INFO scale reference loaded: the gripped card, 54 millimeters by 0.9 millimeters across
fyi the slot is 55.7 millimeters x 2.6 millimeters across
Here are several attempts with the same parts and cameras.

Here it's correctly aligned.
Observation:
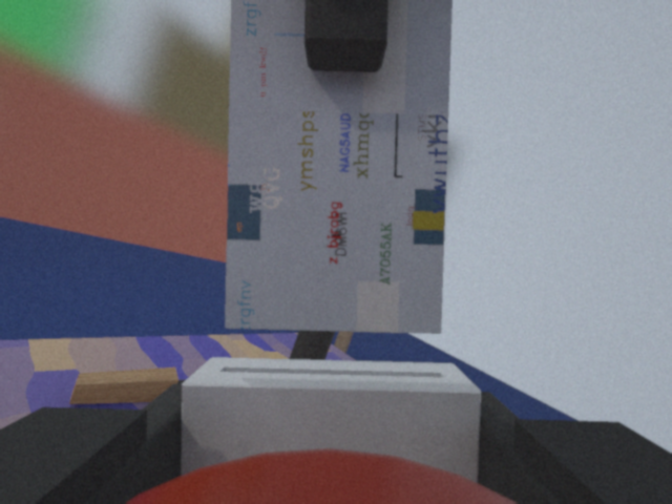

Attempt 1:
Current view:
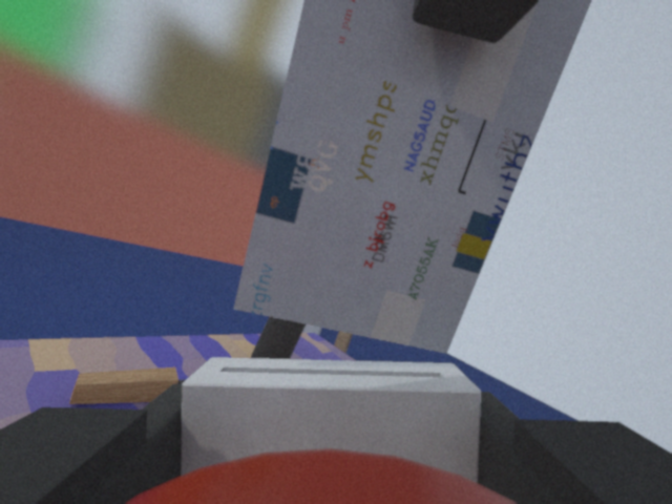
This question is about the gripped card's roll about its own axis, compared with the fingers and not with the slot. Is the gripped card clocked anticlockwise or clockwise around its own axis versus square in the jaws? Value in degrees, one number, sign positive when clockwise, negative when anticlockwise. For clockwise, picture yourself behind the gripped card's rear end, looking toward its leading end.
-1

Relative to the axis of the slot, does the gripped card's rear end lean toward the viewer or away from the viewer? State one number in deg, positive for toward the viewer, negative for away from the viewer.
+10

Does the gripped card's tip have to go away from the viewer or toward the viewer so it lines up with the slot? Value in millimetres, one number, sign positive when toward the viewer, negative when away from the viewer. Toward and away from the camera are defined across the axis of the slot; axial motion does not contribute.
-2
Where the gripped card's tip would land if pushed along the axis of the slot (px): (346, 377)
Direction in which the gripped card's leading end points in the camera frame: [-0.28, 0.94, 0.19]

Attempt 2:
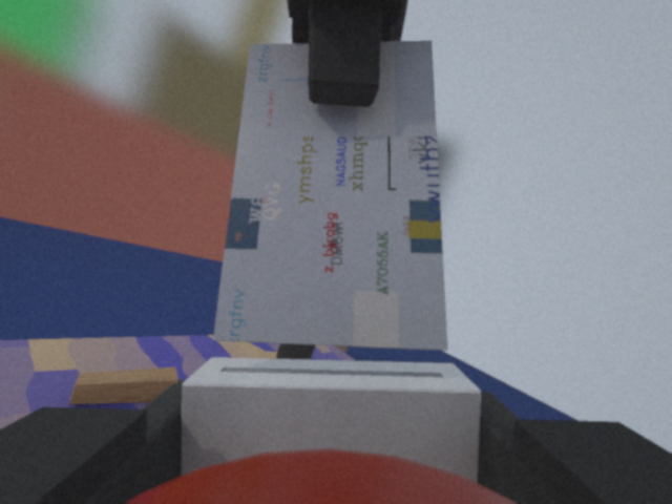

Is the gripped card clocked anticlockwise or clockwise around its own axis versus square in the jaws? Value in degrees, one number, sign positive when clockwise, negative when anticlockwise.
+7

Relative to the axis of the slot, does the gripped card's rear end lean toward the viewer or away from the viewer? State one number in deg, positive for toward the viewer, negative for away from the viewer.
-13

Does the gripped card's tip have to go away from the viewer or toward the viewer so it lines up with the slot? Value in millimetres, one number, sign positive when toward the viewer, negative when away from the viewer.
-5
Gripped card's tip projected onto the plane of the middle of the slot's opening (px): (326, 383)
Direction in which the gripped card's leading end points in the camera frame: [-0.03, 0.98, -0.21]

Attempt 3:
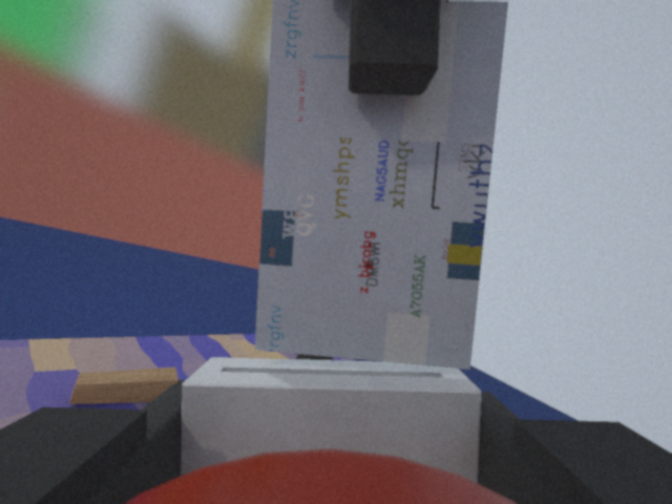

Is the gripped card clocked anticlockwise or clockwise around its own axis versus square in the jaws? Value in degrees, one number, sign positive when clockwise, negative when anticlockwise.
+3

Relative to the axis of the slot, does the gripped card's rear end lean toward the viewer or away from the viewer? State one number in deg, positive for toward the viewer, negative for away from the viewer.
+2

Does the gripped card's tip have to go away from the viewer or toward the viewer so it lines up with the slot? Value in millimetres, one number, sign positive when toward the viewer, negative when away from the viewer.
+1
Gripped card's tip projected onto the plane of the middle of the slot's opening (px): (359, 372)
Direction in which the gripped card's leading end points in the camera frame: [-0.07, 1.00, 0.06]

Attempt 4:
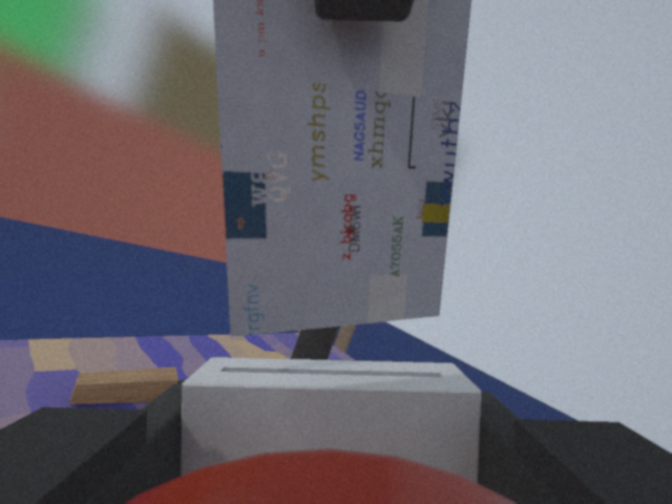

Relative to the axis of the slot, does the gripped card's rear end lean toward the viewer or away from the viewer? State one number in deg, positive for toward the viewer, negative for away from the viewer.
+10

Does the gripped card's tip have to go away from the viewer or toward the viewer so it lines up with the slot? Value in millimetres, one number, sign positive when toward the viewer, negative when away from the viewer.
0
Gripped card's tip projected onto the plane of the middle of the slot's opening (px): (344, 372)
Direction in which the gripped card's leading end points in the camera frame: [-0.02, 0.98, 0.19]

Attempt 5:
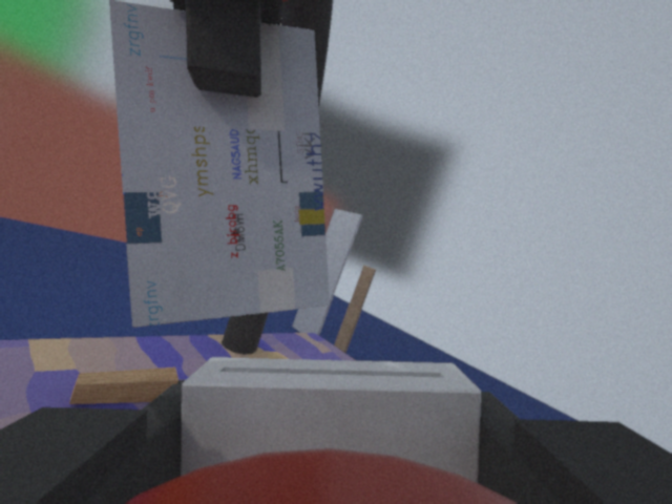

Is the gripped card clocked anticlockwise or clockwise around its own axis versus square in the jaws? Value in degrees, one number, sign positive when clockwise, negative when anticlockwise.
0

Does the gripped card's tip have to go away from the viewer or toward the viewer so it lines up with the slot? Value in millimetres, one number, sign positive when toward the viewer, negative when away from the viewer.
+16
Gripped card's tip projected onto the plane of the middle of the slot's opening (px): (239, 352)
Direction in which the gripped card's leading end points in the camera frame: [0.06, 1.00, 0.02]

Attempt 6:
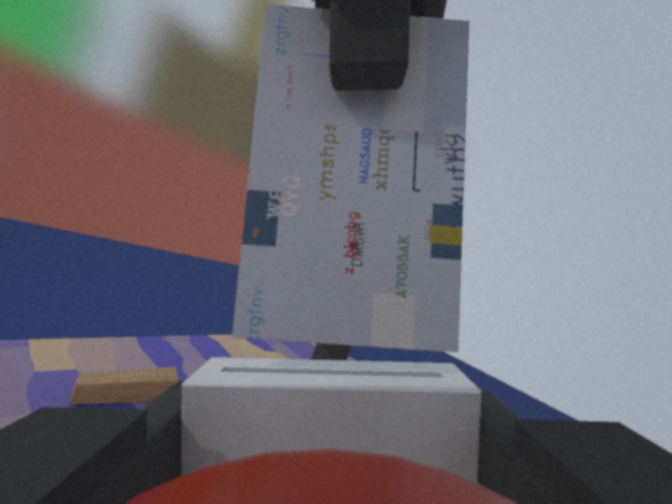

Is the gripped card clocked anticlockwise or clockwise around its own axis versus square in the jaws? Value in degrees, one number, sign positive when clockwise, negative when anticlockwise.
-5

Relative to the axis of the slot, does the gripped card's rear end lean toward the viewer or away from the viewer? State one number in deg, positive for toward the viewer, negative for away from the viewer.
-6

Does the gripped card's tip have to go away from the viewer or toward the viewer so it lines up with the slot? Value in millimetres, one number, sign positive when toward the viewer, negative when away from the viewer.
-3
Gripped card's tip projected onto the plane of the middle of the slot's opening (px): (344, 378)
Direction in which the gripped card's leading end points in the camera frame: [-0.07, 0.99, -0.08]

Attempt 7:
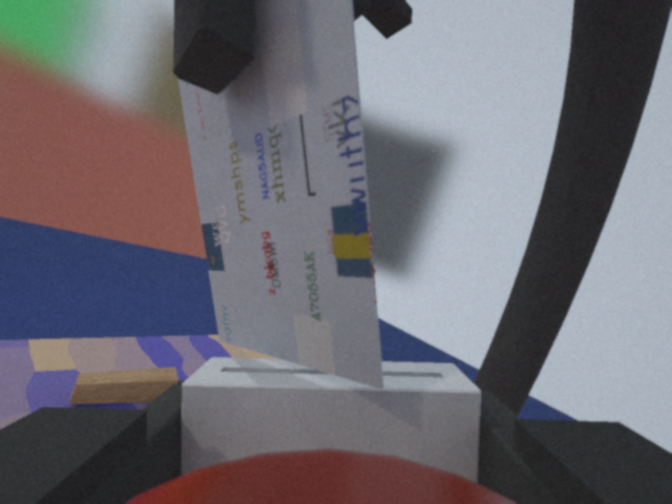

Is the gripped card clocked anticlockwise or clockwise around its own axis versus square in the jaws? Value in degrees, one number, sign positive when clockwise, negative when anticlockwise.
-11

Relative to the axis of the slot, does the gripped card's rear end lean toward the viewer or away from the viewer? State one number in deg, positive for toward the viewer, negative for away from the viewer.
+5
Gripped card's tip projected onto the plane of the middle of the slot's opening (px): (283, 371)
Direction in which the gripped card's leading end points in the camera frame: [0.10, 0.99, 0.12]
